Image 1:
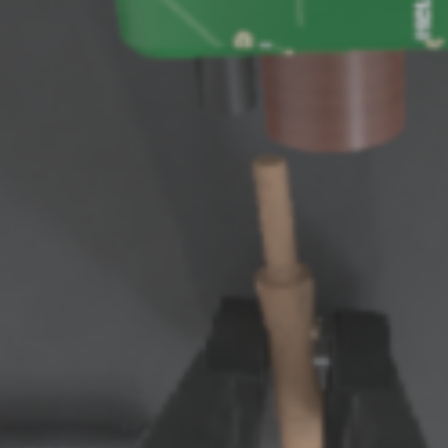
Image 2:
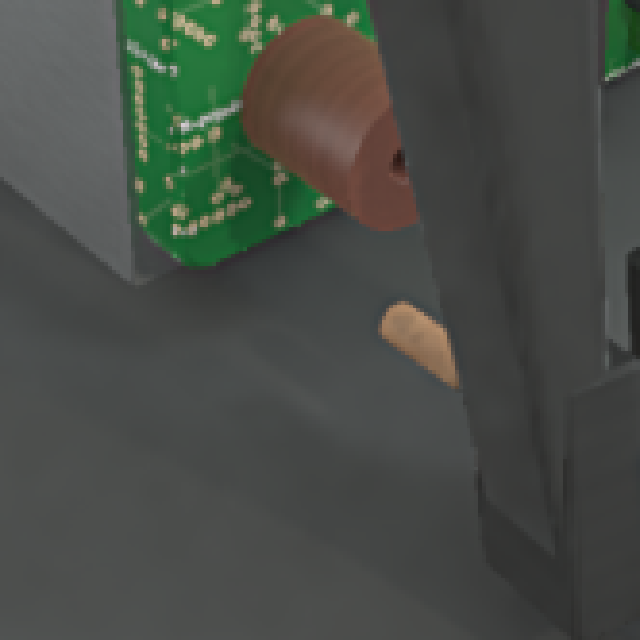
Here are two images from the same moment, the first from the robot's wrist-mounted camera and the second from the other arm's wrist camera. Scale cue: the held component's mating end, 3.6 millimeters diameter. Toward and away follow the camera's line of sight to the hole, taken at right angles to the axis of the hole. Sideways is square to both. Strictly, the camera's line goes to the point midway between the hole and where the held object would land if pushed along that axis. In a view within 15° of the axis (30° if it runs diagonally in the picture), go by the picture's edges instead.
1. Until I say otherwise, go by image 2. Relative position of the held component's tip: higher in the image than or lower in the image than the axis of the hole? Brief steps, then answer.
Tip at (395, 321), hole at (410, 160)
Gap along the axis ≈ 7.5 mm
Pushed straight in, it lands at (341, 280)
Its miss has a component of 138.3 px toward the bottom of the picture
Scale that way ≈ 11.43 px/mm
Offset = 138.3 / 11.43 = 12.1 mm
Answer: Lower

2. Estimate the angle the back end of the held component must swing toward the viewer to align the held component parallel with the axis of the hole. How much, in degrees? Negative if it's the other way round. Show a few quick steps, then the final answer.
Tip at (395, 321)
10 mm back along its center line: (474, 375)
If it were straight, that would be at (470, 377)
The difference has a component of 2.1 px away from the viewer
At about 7.02 px/mm, that's 2.1 / 7.02 = 0.3 mm
Its back end leans asin(0.3 / 10) = 2° that way, so its tip points toward the viewer
Answer: 2
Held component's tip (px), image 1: (269, 160)
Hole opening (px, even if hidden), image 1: (334, 124)
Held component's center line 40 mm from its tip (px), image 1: (303, 438)
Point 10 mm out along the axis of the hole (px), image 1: (338, 216)
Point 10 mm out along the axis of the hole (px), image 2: (485, 211)
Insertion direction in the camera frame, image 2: [-0.64, -0.43, 0.64]
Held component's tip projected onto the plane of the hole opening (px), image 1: (264, 95)

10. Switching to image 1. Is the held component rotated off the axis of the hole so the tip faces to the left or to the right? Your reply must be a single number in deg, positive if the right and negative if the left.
-2

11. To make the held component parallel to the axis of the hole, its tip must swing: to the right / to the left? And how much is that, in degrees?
Right, 2°

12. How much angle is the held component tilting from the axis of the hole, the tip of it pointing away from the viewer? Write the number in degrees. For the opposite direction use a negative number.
0

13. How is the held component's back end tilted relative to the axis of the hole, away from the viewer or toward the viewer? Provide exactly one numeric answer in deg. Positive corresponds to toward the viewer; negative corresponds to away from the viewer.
0
